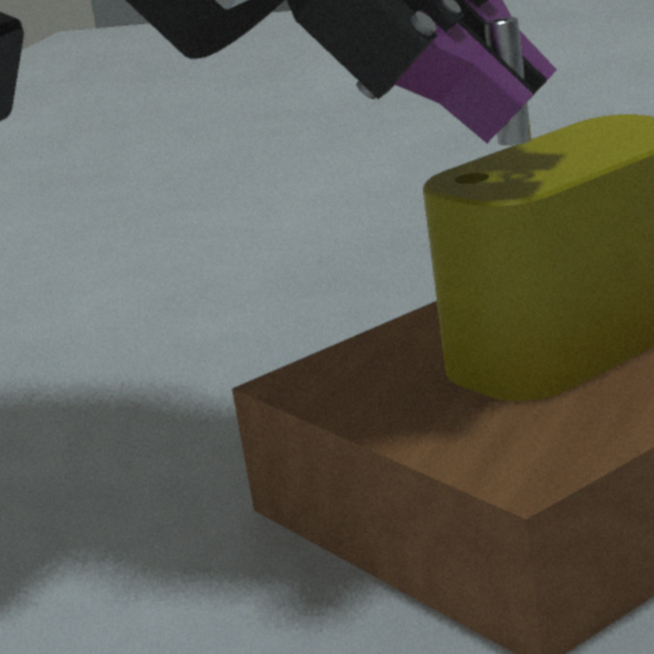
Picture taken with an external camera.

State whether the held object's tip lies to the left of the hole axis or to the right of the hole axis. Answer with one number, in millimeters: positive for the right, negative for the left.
9
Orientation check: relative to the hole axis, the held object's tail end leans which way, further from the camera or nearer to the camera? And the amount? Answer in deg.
further, 3°
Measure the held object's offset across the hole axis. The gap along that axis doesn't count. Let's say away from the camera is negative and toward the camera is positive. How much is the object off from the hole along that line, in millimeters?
+2 mm
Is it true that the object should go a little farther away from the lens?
Yes
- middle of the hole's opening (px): x=471, y=178
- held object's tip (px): x=514, y=141
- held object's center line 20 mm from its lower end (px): x=502, y=39
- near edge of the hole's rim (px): x=472, y=183
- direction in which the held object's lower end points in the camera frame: [0.14, 0.95, 0.29]
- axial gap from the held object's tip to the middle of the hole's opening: 7 mm
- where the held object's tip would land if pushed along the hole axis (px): x=518, y=176
